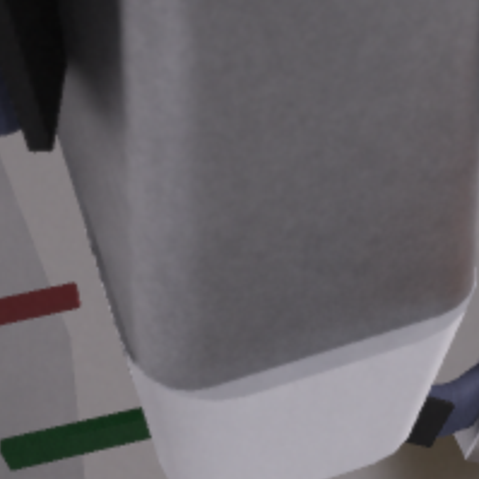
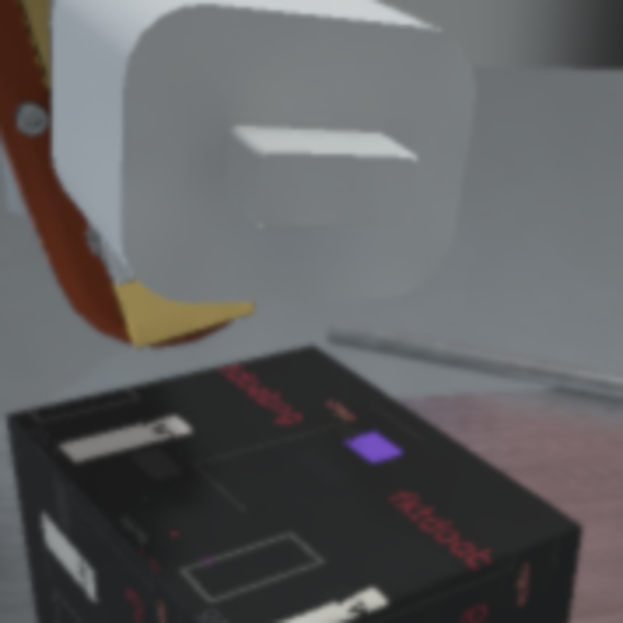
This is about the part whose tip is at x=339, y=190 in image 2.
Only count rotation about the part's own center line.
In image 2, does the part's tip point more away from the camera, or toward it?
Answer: Toward
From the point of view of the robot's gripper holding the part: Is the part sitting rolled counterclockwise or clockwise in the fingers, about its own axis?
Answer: Counterclockwise
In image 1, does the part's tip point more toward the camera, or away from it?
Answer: Away
